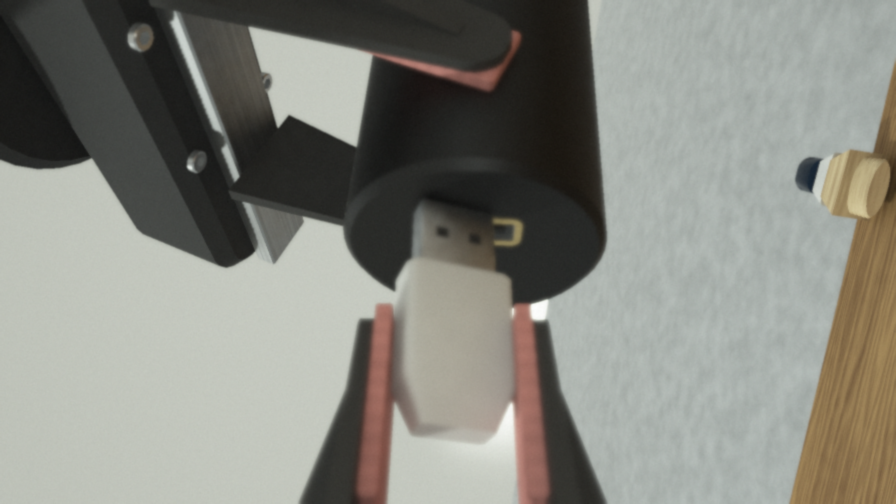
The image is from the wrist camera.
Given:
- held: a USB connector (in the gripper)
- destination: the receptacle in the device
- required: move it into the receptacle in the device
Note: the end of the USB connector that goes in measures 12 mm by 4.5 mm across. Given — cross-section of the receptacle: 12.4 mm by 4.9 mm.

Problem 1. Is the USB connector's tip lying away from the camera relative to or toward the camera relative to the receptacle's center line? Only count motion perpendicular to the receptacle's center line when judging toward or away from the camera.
Toward
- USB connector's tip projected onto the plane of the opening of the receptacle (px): (453, 211)
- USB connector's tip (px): (453, 214)
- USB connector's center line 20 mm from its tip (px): (453, 325)
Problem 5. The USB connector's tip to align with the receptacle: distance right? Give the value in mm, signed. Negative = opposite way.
3.9
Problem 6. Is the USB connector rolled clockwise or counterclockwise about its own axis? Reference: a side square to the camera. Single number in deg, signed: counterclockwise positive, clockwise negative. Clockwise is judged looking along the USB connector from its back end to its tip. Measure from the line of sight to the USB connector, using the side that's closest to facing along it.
-20.3
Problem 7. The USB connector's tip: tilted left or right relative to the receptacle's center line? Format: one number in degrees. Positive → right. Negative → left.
-2.9
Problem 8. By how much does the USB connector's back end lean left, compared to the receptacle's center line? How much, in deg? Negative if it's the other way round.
-2.9
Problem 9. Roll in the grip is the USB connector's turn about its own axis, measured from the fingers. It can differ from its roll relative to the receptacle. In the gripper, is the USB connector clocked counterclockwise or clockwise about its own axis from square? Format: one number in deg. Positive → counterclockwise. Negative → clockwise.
-20.3
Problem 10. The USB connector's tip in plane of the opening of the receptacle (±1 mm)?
Yes
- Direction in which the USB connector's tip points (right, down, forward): [0.01, -0.83, 0.56]
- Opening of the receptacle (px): (476, 231)
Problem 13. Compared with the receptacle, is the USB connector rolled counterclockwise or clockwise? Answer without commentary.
Clockwise
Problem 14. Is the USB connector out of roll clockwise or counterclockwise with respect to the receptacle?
Clockwise
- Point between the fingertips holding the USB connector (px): (453, 330)
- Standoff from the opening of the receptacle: 0.5 mm
